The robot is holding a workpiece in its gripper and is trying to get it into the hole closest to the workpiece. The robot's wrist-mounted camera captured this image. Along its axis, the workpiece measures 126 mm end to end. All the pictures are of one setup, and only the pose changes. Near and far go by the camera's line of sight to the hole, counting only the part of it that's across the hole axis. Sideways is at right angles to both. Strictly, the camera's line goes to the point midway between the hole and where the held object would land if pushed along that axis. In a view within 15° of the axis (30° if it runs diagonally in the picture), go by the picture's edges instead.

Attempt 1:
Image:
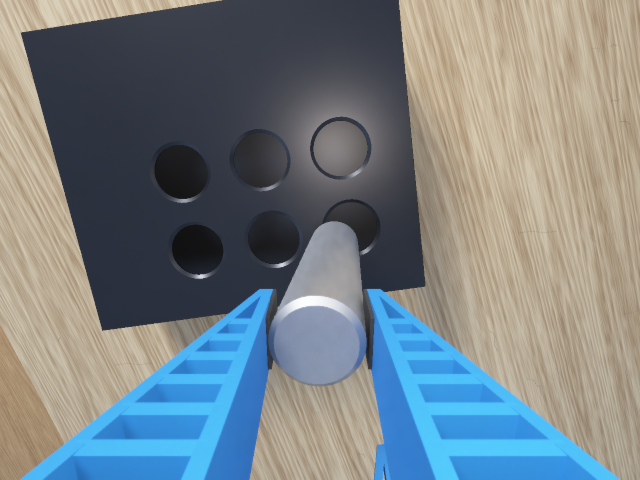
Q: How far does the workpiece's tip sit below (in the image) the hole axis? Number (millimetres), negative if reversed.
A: 8.6
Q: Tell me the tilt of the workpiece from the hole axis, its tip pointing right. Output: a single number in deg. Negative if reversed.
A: 4
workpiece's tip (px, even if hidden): (334, 244)
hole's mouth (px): (351, 228)
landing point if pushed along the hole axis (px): (334, 242)
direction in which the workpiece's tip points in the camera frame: [0.08, -0.22, 0.97]

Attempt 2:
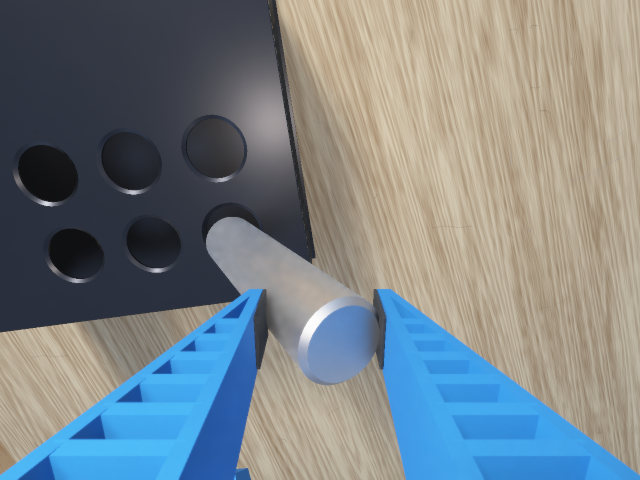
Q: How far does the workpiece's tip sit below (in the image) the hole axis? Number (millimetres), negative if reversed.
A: 2.8
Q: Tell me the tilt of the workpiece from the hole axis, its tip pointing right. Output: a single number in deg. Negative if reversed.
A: -28
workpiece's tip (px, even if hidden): (230, 240)
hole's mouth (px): (232, 232)
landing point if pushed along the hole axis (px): (232, 237)
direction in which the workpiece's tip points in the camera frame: [-0.46, -0.24, 0.85]

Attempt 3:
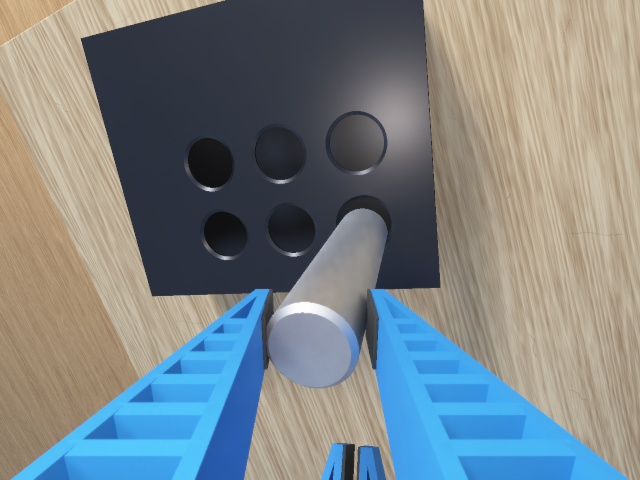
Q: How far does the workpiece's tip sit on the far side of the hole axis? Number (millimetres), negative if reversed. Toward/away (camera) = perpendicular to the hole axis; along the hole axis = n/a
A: 1.9
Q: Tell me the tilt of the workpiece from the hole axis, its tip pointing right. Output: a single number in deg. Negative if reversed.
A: -1
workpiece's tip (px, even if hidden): (363, 231)
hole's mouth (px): (364, 224)
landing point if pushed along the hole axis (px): (365, 227)
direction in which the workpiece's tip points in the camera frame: [0.23, -0.29, 0.93]

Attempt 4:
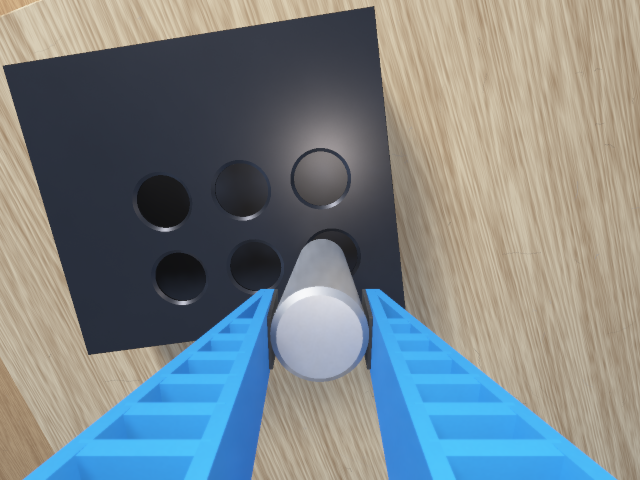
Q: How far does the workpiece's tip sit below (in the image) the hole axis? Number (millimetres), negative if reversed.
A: 1.9
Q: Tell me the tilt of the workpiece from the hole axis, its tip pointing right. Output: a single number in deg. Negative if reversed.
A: 0
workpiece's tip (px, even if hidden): (321, 261)
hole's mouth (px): (331, 257)
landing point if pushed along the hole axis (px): (321, 259)
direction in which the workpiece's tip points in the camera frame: [0.01, -0.11, 0.99]

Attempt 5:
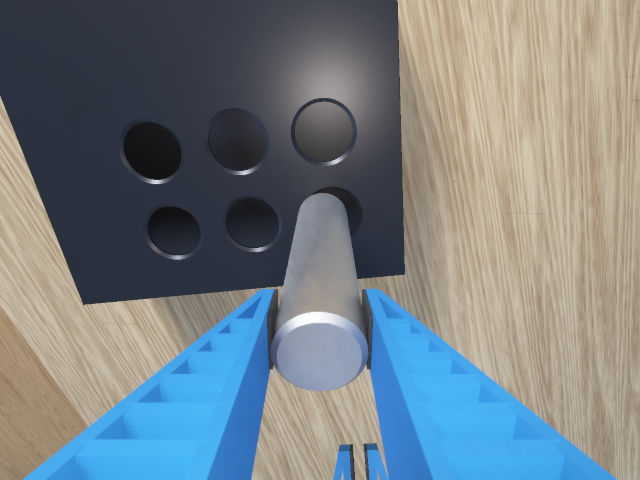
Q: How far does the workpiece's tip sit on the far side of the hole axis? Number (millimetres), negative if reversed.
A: -0.9
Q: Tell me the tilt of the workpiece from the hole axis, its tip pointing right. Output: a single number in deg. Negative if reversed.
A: 1
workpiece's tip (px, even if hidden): (322, 215)
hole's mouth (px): (332, 216)
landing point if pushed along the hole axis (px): (322, 215)
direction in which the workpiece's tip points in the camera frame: [0.01, -0.38, 0.92]

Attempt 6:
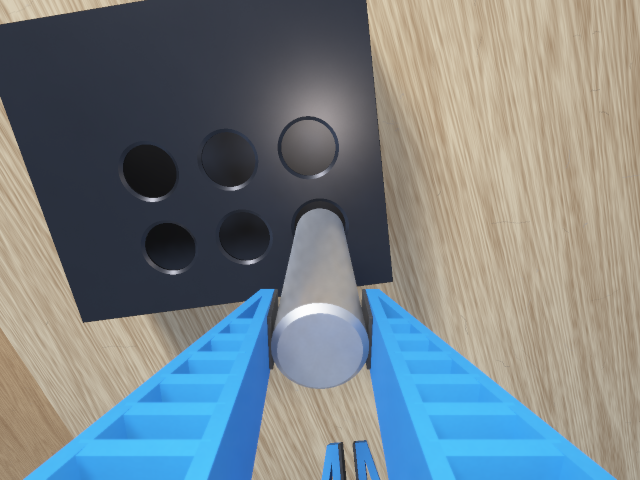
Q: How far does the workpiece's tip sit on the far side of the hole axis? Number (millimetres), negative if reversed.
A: 0.0
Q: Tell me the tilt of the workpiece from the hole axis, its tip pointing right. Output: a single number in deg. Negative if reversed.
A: 0
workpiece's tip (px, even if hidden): (320, 231)
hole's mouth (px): (320, 227)
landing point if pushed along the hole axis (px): (320, 227)
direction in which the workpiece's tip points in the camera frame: [0.00, -0.29, 0.96]

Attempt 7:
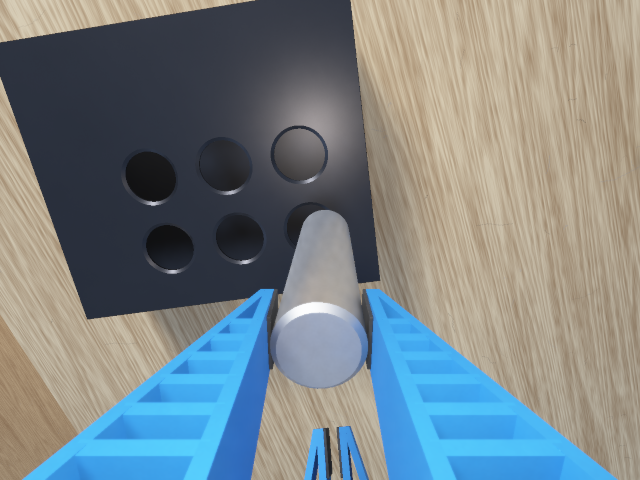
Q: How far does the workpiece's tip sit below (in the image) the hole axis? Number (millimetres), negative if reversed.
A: -4.2
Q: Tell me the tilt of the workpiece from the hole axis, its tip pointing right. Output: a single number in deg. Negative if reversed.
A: 2
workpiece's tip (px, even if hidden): (325, 232)
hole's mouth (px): (310, 228)
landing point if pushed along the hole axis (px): (324, 222)
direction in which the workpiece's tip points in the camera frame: [0.03, -0.29, 0.96]
